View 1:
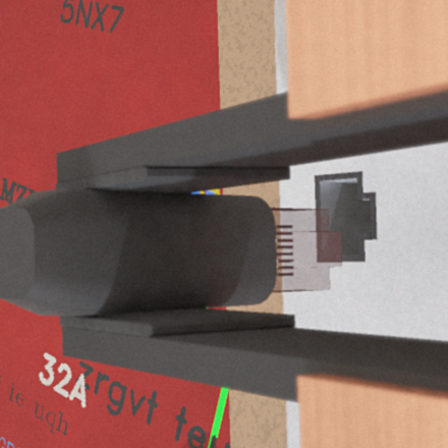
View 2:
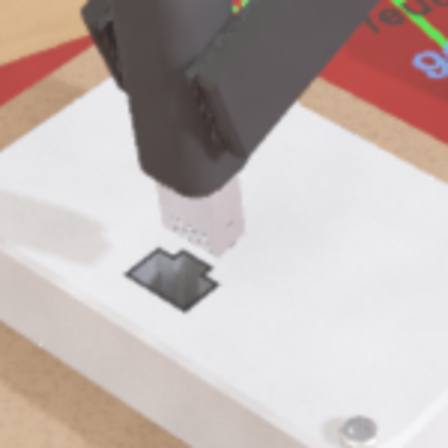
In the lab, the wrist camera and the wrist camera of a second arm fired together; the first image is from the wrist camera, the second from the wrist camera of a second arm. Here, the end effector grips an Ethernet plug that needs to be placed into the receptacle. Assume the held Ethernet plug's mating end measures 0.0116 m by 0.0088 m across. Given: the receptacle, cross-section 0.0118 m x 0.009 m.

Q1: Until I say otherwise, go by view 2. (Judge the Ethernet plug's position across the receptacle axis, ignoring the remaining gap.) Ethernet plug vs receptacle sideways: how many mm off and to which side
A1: 5.6 mm, right

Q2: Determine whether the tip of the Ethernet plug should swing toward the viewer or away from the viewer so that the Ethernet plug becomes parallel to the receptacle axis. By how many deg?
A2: Toward, 3.1°

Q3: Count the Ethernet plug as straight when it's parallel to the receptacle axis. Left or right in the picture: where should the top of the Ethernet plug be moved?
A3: Right

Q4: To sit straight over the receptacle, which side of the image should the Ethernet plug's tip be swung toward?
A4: Left

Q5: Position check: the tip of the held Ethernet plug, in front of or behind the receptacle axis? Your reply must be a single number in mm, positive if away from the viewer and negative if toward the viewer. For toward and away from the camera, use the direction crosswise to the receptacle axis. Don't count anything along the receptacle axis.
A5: -1.3
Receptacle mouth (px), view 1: (339, 217)
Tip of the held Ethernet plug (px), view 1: (312, 250)
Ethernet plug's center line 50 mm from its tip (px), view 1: (29, 253)
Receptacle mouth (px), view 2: (171, 279)
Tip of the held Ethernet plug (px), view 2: (204, 230)
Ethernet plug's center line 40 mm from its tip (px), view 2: (175, 31)
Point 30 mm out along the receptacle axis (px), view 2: (162, 136)
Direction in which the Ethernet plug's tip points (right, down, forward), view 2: [0.03, 0.62, 0.79]
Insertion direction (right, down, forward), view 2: [-0.04, 0.66, 0.75]
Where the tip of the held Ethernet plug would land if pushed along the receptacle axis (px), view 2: (206, 283)
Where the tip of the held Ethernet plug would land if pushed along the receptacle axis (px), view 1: (356, 248)
